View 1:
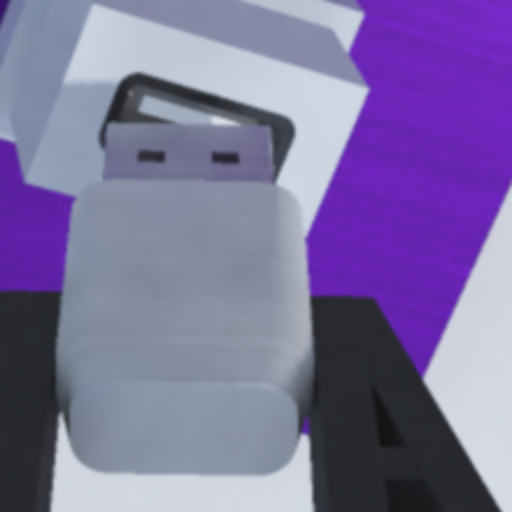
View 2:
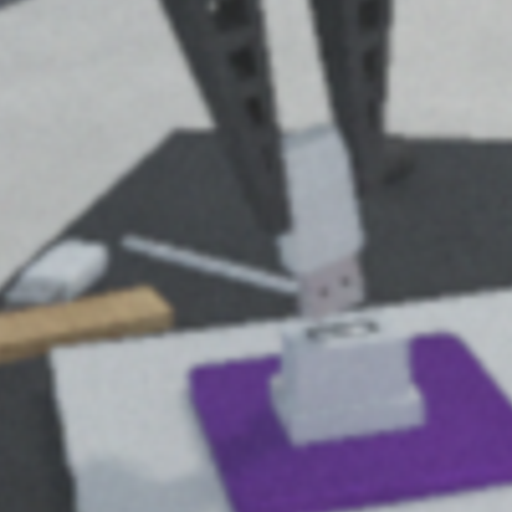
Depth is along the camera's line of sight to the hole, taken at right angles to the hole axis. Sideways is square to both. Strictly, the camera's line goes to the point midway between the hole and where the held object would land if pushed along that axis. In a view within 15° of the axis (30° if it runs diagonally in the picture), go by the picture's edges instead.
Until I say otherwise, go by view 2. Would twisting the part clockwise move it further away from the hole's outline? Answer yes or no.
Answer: No

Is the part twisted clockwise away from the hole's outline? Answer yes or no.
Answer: No

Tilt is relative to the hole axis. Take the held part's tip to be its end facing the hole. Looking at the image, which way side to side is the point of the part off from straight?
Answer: Right

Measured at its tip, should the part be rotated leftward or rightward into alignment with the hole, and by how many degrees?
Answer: Leftward, 7°

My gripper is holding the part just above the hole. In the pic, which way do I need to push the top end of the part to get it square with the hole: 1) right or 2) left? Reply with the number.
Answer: 1

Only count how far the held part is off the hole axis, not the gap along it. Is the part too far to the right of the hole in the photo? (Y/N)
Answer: N

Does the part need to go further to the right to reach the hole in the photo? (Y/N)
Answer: Y

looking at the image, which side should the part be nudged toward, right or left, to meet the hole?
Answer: right

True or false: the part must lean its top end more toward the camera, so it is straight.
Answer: False
